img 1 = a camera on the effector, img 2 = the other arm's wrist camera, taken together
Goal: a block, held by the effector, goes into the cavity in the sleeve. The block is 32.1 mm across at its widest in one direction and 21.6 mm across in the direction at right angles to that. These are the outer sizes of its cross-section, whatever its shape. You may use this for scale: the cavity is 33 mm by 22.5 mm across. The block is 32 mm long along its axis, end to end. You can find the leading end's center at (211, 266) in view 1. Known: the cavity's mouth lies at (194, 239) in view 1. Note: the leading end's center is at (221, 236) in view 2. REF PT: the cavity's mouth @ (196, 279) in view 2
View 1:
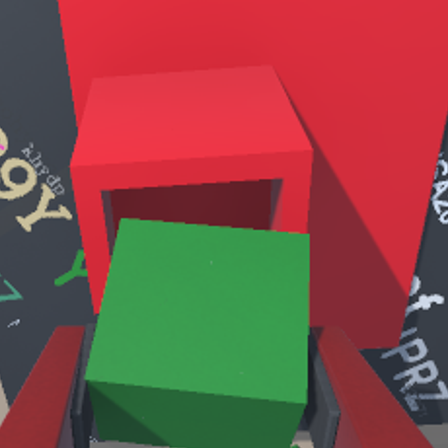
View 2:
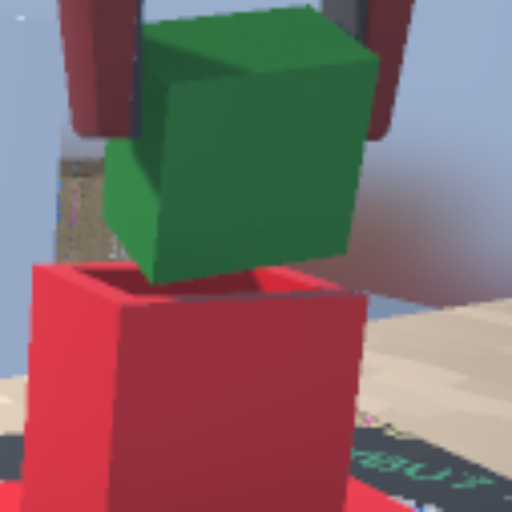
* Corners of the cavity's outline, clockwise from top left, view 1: (100, 190), (283, 178), (278, 283), (114, 293)
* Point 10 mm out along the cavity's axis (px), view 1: (196, 267)
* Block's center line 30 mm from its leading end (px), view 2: (242, 54)
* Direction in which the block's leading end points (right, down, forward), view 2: [-0.01, 0.81, 0.59]
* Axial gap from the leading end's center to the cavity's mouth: 7.2 mm
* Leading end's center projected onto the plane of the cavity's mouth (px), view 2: (217, 281)
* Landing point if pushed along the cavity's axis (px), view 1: (209, 246)
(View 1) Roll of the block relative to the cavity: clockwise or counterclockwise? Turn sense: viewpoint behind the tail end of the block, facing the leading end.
Clockwise
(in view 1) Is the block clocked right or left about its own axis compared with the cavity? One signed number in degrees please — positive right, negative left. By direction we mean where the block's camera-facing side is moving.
4
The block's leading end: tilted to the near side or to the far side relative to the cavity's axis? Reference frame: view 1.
Near side
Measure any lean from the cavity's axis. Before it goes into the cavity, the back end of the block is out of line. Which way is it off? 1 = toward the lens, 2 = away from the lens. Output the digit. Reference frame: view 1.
2
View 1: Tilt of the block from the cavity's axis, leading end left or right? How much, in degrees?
Right, 10°
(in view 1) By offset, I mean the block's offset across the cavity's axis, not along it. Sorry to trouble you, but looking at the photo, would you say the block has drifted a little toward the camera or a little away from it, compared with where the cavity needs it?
away
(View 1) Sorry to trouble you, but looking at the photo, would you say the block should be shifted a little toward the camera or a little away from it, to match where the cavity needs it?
toward
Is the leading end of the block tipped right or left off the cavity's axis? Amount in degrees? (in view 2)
Left, 1°
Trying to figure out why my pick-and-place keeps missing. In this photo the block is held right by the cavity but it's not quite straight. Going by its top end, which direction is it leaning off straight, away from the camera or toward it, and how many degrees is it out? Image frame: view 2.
Toward the camera, 21°
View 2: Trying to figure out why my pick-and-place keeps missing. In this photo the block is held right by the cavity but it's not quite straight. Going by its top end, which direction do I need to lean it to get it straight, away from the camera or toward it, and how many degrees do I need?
Away from the camera, 21°
